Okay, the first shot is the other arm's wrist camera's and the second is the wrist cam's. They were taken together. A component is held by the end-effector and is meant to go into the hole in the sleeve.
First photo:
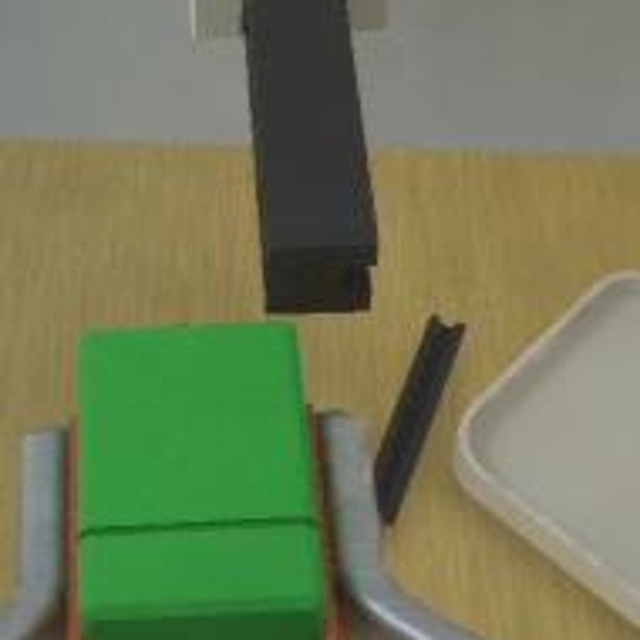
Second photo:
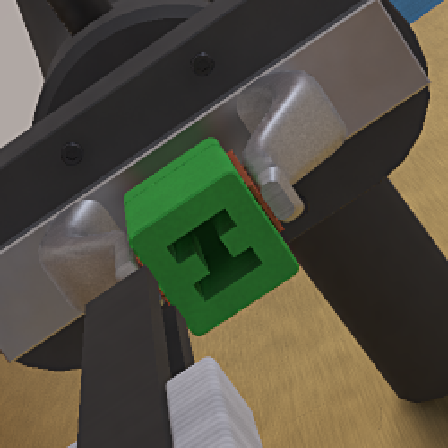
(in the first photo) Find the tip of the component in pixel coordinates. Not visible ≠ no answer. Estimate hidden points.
(320, 281)
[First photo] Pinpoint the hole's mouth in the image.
(189, 385)
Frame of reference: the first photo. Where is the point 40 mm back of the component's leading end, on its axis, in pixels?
(293, 25)
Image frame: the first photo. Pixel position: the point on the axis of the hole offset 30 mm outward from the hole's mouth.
(177, 173)
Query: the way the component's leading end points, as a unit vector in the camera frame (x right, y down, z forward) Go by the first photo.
[0.02, 0.84, -0.54]
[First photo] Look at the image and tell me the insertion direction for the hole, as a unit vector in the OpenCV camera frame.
[0.04, 0.84, -0.54]
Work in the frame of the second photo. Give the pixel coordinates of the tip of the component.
(136, 313)
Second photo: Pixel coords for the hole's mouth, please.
(214, 255)
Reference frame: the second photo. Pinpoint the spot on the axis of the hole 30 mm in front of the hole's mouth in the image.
(239, 318)
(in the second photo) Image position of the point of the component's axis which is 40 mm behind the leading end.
(144, 428)
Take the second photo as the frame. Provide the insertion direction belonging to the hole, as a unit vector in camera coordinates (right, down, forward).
[-0.02, -0.20, 0.98]
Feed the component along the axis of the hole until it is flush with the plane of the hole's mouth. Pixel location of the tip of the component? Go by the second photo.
(133, 290)
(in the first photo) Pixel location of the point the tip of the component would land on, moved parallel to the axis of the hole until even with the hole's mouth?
(330, 362)
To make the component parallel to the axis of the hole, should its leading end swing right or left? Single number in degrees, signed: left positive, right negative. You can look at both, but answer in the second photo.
1
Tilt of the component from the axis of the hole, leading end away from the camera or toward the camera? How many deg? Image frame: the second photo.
0°
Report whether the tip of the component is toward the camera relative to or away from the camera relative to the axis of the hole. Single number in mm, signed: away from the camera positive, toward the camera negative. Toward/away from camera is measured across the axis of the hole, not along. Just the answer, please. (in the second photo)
3
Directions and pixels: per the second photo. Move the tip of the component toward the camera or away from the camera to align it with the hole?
Toward
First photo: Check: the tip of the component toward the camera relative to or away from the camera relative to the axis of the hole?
Toward
